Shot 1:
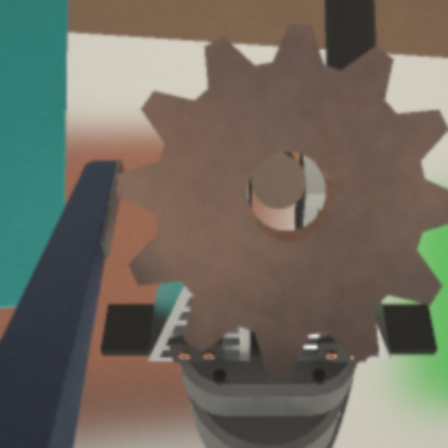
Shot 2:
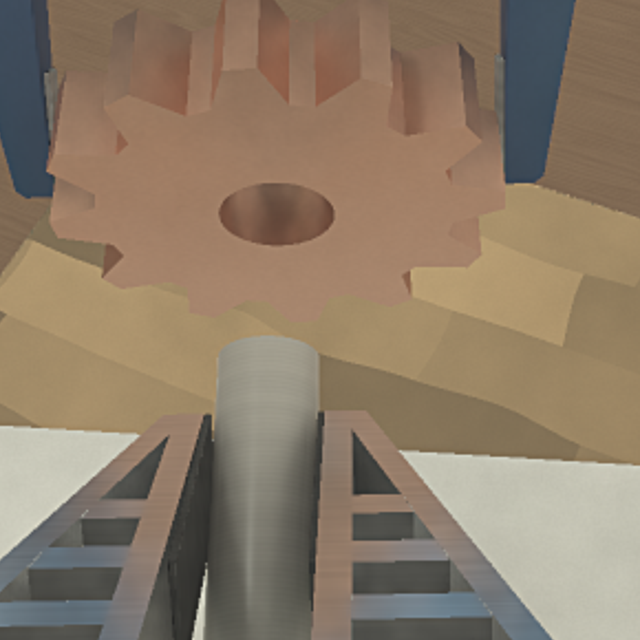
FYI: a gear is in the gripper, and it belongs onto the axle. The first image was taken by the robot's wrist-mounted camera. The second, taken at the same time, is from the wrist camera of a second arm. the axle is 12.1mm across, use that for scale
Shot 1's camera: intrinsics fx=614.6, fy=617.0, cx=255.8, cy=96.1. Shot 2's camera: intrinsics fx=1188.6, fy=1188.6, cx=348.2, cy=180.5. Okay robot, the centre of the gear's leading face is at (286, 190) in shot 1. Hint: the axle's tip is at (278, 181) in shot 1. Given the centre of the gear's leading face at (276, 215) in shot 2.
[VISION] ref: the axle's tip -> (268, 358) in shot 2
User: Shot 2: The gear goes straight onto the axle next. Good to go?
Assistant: Yes. It's lined up and straight, so guide it straight on.
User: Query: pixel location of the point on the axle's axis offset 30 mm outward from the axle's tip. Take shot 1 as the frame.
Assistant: (286, 193)
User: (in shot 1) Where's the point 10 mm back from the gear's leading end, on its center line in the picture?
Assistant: (289, 195)
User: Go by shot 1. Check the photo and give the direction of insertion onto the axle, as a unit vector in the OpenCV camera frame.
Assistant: [-0.01, 0.07, 1.00]
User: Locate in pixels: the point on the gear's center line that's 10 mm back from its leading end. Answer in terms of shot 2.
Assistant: (277, 152)
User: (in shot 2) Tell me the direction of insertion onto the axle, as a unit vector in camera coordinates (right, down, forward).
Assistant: [0.01, 0.83, -0.56]
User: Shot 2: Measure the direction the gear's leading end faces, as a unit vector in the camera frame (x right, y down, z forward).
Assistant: [0.02, 0.82, -0.57]
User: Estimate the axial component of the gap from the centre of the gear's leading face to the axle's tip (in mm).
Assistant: 20 mm
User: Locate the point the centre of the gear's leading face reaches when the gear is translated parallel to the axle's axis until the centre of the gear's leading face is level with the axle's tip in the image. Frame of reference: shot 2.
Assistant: (273, 357)
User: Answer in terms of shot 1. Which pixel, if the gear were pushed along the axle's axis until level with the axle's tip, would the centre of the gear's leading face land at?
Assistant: (281, 183)
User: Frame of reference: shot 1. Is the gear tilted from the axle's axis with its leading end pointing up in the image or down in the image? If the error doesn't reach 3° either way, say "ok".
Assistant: ok
